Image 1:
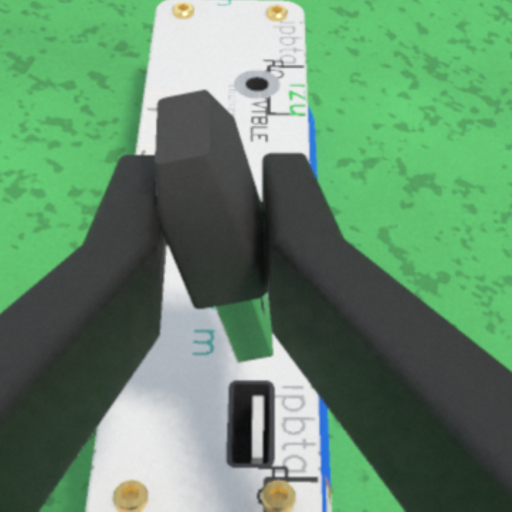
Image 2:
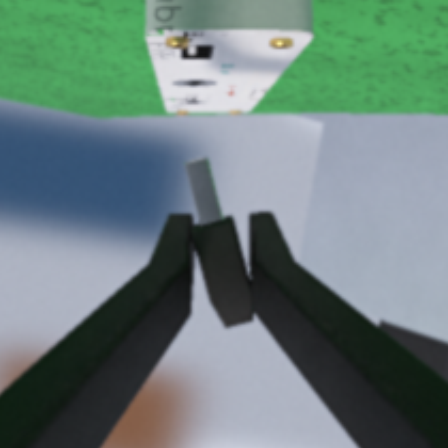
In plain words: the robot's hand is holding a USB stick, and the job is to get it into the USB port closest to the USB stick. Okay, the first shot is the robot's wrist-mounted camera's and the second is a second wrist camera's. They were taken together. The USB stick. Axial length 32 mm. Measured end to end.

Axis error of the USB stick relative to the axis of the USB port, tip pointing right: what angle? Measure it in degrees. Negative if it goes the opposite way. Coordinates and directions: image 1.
14
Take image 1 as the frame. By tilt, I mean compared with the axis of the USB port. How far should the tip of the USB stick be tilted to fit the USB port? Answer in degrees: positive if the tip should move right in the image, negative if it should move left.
-14°
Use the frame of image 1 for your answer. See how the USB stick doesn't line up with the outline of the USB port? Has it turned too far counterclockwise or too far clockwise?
counterclockwise
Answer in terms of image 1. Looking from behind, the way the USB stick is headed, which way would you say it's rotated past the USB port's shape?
Counterclockwise.
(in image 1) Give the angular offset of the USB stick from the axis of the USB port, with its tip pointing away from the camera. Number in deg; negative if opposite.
1
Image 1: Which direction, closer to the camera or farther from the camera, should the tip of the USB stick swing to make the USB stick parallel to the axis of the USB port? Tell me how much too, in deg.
Closer, 1 deg
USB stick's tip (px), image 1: (253, 321)
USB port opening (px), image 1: (251, 422)
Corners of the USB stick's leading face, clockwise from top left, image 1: (234, 286), (269, 280), (274, 357), (236, 364)
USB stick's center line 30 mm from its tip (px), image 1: (187, 138)
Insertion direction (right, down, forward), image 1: [-0.05, 0.74, 0.68]
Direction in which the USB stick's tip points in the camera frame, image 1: [0.19, 0.71, 0.68]
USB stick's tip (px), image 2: (196, 160)
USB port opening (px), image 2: (196, 52)
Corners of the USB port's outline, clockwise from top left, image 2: (183, 45), (211, 45), (208, 59), (183, 59)
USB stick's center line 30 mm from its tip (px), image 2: (236, 310)
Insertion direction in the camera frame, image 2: [-0.01, -1.00, -0.06]
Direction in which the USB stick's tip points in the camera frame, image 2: [-0.25, -0.97, -0.08]
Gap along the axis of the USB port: 21.1 mm
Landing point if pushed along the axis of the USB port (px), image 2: (196, 52)
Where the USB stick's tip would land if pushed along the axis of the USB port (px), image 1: (251, 422)
